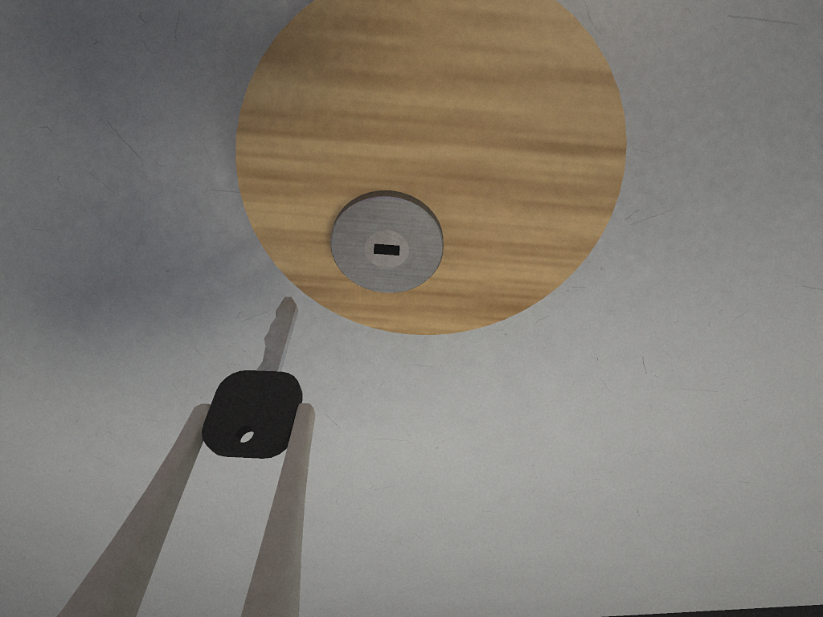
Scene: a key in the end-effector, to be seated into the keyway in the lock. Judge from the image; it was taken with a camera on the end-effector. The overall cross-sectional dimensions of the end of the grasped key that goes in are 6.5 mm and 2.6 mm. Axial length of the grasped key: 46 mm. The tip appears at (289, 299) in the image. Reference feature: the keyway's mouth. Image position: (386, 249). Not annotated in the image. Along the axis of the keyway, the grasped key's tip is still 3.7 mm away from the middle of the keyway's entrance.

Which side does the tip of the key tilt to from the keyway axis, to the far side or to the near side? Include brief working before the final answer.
Tip at (289, 299)
30 mm back along its center line: (261, 390)
If it were straight, that would be at (258, 378)
The difference has a component of 12.8 px to the far side
At about 2.49 px/mm, that's 12.8 / 2.49 = 5.1 mm
Its tail end leans asin(5.1 / 30) = 10° that way, so its tip points to the near side
Final answer: near side

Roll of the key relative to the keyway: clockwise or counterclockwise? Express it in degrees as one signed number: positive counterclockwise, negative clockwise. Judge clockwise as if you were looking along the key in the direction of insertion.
4

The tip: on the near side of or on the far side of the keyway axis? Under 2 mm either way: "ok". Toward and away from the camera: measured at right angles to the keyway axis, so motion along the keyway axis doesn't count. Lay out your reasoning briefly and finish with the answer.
Tip at (289, 299), keyway at (386, 249)
Gap along the axis ≈ 3.7 mm
Pushed straight in, it lands at (292, 291)
Its miss has a component of 65.1 px to the far side
Scale that way ≈ 2.74 px/mm
Offset = 65.1 / 2.74 = 23.8 mm
Final answer: far side

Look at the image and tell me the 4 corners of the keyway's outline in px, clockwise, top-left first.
(374, 243), (400, 245), (399, 255), (373, 253)

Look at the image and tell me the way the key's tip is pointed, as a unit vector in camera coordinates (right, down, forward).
[0.05, -0.76, 0.65]

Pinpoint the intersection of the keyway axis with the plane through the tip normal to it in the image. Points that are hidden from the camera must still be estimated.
(385, 257)
